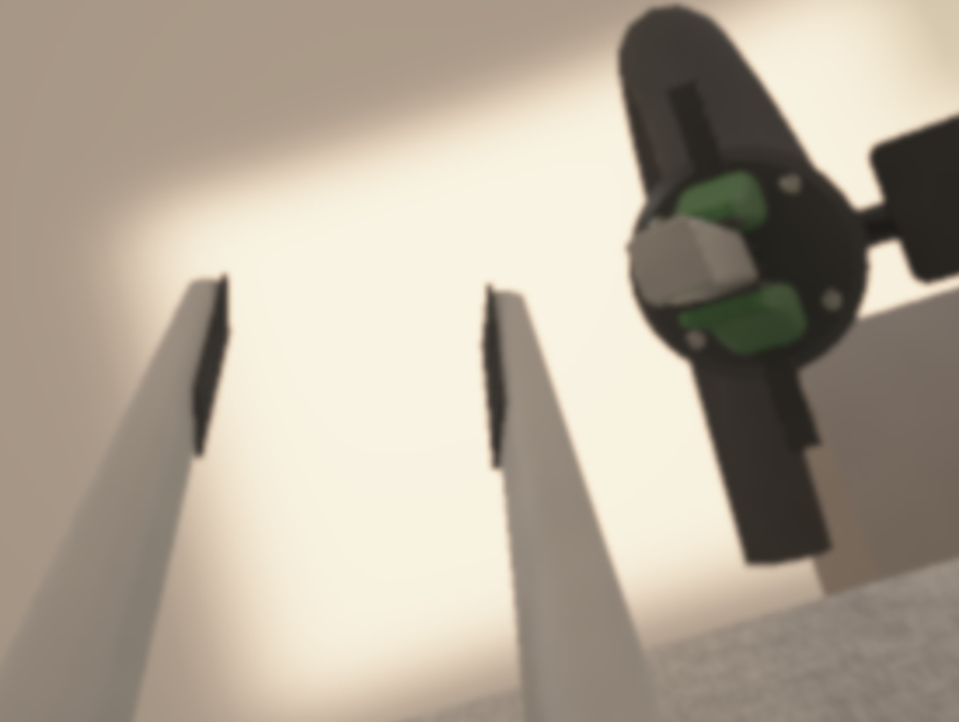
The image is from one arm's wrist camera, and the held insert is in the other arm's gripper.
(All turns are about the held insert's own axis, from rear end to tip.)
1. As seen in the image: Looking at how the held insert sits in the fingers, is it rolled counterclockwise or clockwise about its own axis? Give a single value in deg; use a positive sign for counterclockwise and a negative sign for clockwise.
4
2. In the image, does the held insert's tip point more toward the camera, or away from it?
toward
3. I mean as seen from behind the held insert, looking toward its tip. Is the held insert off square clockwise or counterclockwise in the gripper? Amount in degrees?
clockwise, 4°
